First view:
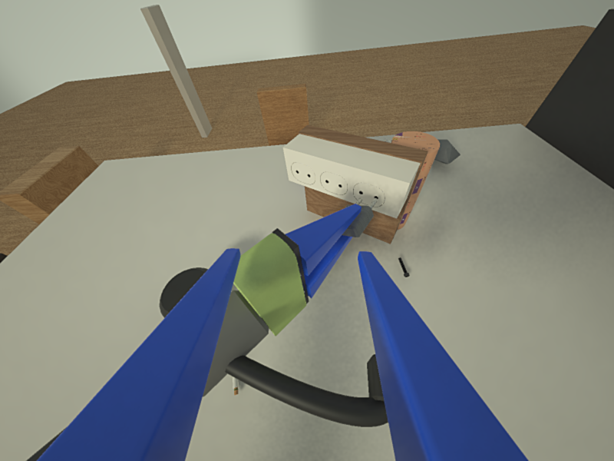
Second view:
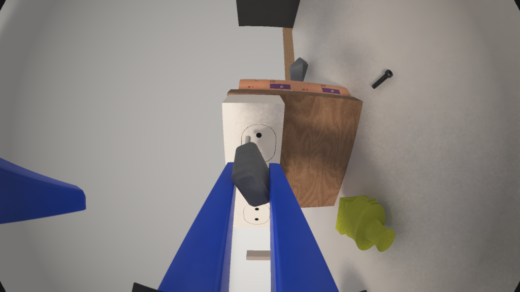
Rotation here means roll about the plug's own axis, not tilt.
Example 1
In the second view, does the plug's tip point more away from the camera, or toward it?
away
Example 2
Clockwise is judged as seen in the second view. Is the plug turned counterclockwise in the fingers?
yes
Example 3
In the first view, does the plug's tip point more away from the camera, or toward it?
away
